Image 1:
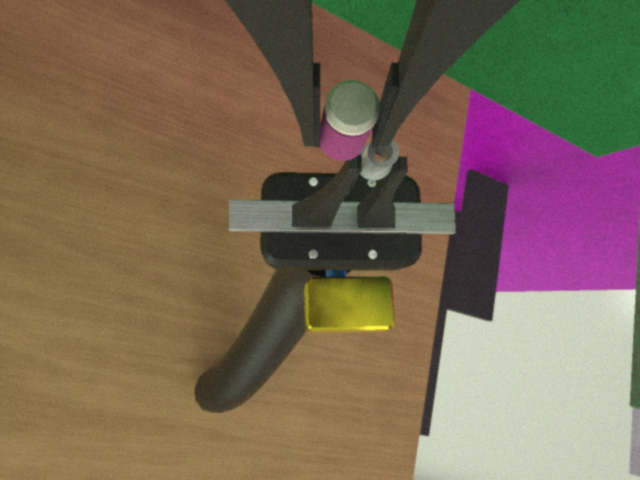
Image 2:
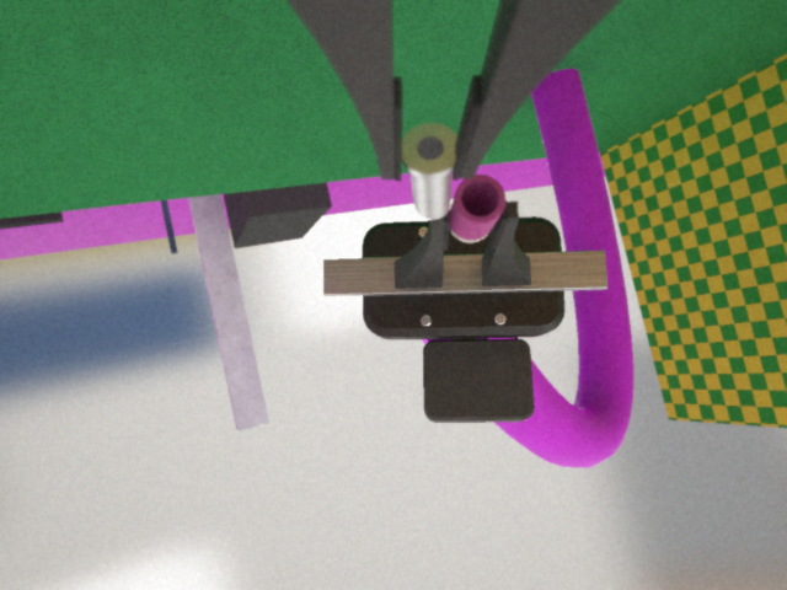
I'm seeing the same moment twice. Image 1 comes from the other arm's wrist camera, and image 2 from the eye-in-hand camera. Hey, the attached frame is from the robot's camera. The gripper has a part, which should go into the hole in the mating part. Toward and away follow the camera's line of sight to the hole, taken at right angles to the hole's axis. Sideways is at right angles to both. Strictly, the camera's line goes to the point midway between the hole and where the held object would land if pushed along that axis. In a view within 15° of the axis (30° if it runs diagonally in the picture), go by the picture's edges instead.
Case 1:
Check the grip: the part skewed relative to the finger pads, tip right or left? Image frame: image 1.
left

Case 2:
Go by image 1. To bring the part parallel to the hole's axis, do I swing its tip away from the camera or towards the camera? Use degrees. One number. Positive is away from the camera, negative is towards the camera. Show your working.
Tip at (383, 151)
20 mm back along its center line: (375, 160)
If it were straight, that would be at (371, 170)
The difference has a component of 10.5 px away from the camera
At about 2.7 px/mm, that's 10.5 / 2.7 = 3.9 mm
Its tail end leans asin(3.9 / 20) = 11° that way, so its tip points towards the camera
Answer: 11
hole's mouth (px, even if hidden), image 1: (341, 138)
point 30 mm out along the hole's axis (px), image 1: (332, 167)
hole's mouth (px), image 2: (480, 198)
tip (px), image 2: (432, 202)
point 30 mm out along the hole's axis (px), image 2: (499, 156)
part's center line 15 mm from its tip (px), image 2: (431, 173)
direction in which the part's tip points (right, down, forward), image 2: [0.08, 0.32, 0.95]
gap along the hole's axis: 4.4 mm
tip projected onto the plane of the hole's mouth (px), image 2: (431, 207)
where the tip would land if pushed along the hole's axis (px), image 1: (386, 147)
